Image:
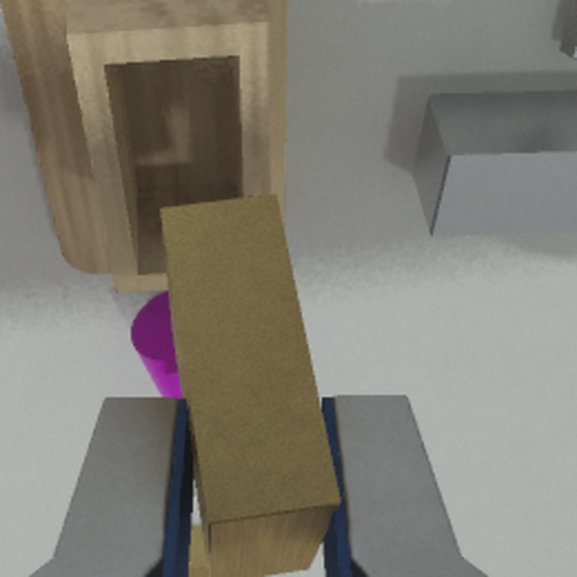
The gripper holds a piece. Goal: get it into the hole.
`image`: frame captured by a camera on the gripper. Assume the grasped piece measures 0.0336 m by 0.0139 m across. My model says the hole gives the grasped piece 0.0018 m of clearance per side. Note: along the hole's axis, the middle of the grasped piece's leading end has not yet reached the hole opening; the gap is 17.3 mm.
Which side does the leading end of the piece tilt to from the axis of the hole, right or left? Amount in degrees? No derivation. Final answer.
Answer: Left, 5 degrees

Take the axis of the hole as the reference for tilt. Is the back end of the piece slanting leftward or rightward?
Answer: It slants rightward.

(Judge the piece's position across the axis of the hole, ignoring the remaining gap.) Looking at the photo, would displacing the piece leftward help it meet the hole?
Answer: Yes

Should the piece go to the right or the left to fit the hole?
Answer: It should go to the left.

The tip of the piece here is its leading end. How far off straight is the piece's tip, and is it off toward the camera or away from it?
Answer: 17°, toward the camera

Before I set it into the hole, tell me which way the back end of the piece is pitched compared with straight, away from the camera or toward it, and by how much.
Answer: Away from the camera by 17°

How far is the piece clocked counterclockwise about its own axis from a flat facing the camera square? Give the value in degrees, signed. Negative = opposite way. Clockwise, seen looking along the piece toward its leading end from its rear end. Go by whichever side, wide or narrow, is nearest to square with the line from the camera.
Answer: -5

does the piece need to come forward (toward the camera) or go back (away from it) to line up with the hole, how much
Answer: forward, 2.5 mm

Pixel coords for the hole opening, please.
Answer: (182, 177)

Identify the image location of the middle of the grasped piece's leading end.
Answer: (218, 271)

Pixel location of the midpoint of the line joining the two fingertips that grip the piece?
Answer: (255, 441)

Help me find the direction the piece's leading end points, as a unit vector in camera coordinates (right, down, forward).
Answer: [-0.16, -0.92, 0.36]

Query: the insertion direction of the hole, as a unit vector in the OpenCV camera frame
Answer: [-0.07, -0.79, 0.62]

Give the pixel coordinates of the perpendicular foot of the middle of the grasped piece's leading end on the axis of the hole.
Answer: (186, 259)
